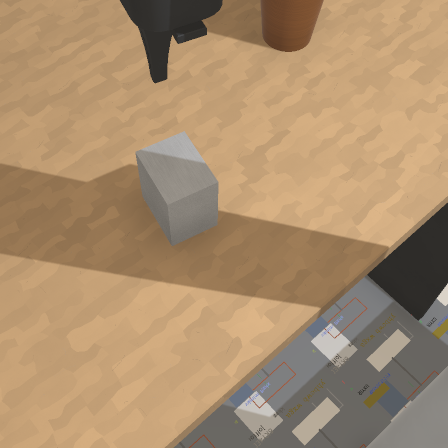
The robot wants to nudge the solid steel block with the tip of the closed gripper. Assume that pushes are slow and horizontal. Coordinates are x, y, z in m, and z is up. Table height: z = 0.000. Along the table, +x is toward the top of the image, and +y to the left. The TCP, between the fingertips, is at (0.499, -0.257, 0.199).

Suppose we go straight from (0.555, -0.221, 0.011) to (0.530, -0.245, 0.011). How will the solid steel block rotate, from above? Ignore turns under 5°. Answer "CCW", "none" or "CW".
none
